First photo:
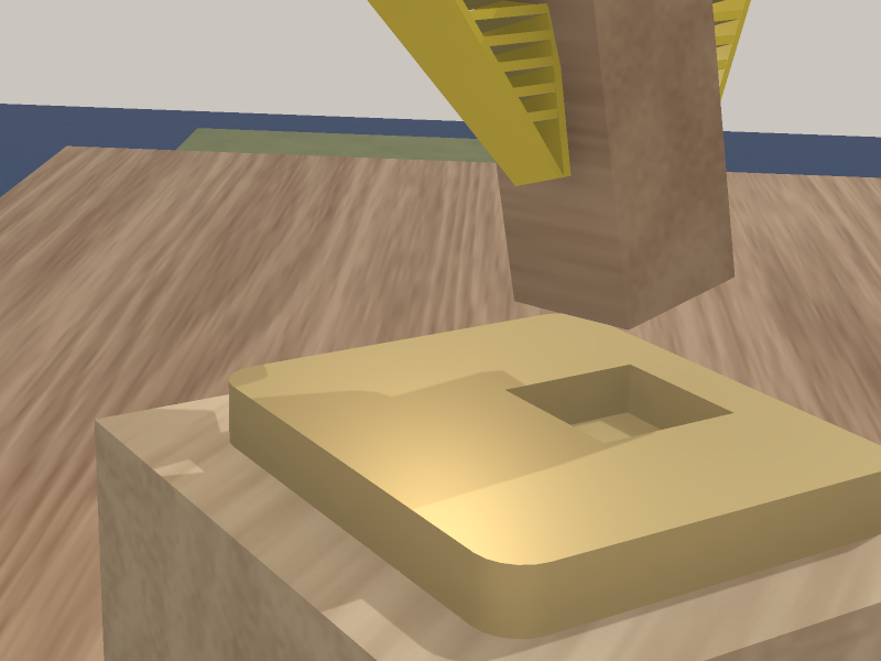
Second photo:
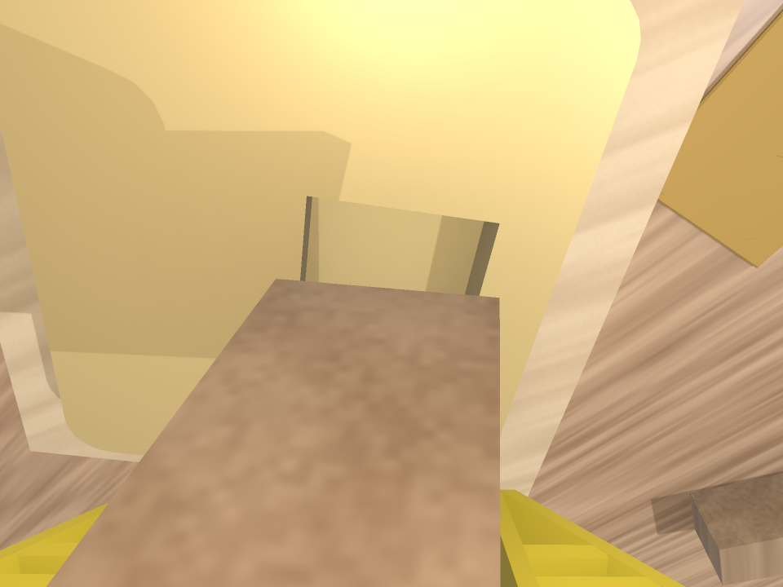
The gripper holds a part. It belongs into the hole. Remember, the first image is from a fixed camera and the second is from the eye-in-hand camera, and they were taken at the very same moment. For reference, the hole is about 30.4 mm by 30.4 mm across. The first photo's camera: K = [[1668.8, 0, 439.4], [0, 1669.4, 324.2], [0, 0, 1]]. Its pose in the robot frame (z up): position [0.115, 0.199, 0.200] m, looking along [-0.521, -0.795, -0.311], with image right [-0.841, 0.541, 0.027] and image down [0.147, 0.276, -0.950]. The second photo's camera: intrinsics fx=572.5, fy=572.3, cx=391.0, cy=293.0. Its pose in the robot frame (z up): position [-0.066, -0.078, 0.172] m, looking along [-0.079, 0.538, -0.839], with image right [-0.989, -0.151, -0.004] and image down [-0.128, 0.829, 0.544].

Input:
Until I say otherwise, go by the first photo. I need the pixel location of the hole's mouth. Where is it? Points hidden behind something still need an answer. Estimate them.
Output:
(618,401)
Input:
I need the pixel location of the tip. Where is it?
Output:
(623,289)
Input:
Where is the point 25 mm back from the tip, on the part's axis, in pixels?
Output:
(609,158)
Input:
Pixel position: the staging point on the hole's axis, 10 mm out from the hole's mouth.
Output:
(621,350)
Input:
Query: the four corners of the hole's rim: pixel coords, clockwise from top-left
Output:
(504,389), (630,364), (734,412), (604,443)
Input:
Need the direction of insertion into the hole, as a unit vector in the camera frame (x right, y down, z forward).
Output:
[-0.03, 0.95, 0.31]
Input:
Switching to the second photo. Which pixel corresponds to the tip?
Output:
(384,378)
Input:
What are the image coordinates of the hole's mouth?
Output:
(389,291)
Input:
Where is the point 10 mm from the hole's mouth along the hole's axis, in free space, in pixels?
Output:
(389,326)
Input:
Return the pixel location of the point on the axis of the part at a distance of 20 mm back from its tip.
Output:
(352,490)
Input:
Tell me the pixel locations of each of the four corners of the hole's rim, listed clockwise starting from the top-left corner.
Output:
(306,195), (499,223), (458,369), (294,349)
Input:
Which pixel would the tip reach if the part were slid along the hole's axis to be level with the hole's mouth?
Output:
(386,292)
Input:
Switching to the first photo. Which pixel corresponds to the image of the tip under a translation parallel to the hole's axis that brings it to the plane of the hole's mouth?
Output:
(616,402)
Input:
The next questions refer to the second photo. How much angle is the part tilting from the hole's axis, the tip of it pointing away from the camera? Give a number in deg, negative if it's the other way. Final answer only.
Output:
4
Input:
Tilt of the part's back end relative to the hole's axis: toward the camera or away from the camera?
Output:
toward
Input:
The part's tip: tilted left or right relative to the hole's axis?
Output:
right
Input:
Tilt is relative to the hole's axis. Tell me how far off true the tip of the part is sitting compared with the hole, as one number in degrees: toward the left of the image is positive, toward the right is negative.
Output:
-9°
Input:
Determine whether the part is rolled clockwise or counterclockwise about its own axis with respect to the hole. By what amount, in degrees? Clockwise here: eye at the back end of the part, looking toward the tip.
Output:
9 degrees counterclockwise
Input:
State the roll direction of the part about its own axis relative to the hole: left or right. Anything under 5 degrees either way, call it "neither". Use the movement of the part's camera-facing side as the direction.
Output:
left
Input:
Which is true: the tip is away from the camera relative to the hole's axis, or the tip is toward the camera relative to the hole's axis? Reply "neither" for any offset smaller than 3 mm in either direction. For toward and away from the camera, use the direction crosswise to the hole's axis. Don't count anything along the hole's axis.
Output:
neither
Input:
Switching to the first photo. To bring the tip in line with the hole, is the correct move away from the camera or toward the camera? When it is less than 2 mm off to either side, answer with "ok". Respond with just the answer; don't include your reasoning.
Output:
ok
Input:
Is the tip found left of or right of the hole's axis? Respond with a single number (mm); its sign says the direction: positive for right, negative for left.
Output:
-0.3
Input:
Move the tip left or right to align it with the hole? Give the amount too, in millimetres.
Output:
0.3 mm right
